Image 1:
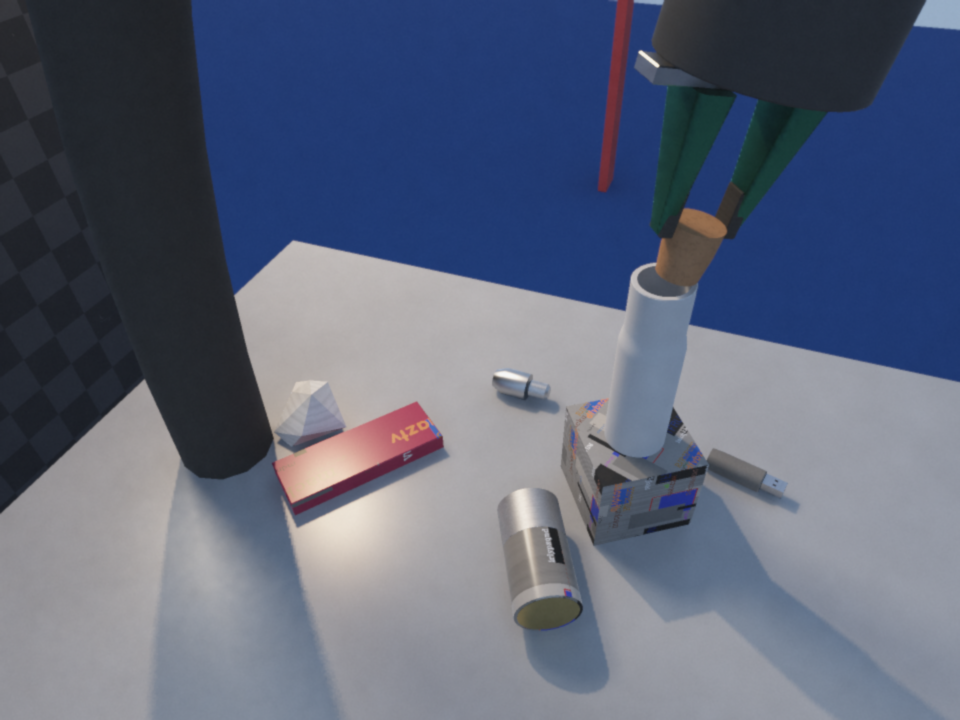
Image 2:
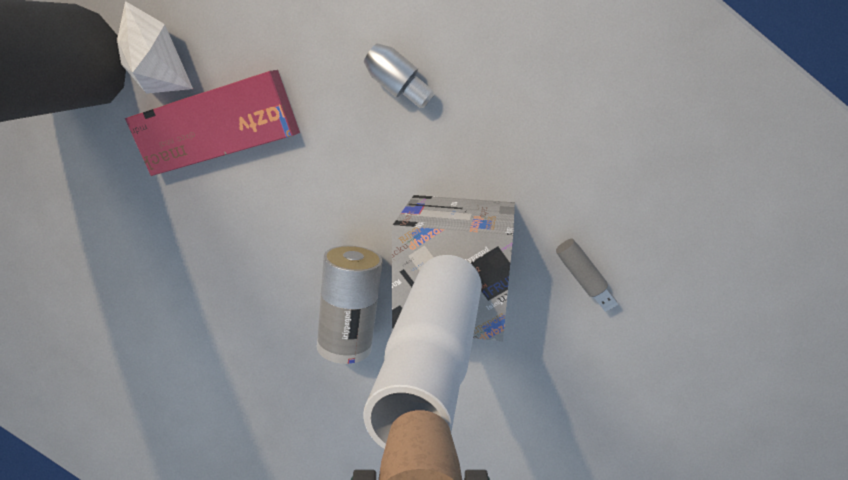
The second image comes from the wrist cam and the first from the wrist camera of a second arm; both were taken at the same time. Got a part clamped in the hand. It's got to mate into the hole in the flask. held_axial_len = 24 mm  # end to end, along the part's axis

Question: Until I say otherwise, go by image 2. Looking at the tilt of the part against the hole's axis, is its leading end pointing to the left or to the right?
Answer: left

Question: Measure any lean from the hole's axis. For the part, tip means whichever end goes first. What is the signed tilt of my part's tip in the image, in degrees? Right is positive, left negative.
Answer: -11°

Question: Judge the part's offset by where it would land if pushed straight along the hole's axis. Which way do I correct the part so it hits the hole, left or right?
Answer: left

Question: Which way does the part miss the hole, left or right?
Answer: right
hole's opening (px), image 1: x=664, y=280
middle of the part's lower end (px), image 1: x=676, y=273
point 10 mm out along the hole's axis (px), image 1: x=668, y=261
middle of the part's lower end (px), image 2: x=420, y=435
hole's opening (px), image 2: x=406, y=423
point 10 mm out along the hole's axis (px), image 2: x=399, y=447
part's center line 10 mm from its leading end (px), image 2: x=420, y=460
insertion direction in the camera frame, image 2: [0.19, -0.36, 0.91]
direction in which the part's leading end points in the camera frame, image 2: [0.00, -0.38, 0.93]
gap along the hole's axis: 3.3 mm
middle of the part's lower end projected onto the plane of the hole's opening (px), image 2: x=422, y=427
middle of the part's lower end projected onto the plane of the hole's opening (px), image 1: x=675, y=280
